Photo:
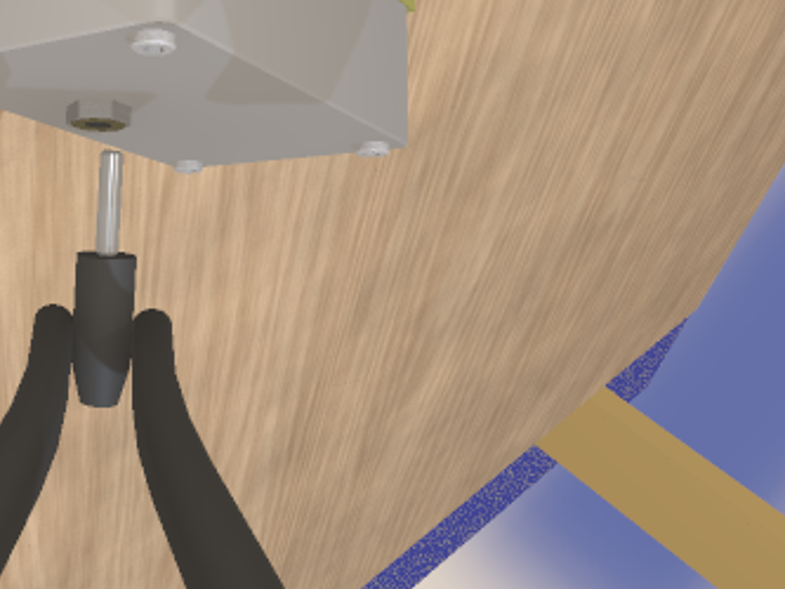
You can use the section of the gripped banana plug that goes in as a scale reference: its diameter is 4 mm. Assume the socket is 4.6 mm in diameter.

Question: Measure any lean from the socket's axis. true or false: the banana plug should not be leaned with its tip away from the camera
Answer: false
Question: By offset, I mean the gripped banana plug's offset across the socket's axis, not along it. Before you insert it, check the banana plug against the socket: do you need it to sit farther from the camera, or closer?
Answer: Closer
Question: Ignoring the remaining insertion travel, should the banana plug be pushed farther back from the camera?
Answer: No.
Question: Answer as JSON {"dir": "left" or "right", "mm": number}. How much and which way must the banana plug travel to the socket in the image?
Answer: {"dir": "left", "mm": 2.5}
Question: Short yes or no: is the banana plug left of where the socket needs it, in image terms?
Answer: No
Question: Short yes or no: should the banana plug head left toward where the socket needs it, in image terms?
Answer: Yes
